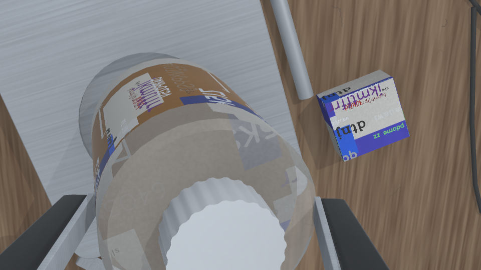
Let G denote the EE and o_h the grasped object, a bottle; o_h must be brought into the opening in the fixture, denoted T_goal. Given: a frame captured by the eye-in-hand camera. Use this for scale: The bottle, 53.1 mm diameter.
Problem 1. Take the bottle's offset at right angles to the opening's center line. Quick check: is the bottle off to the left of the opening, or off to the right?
It's off to the right.
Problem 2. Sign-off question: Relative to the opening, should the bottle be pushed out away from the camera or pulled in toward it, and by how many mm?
Out away from the camera, 1 mm
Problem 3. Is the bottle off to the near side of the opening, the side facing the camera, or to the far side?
near
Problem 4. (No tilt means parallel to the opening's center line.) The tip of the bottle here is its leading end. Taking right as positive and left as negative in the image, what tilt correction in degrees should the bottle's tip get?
10.2°
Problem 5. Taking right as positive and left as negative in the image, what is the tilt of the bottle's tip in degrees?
-10.2°
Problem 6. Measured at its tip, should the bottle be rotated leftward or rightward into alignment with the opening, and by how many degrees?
Rightward, 10.2°
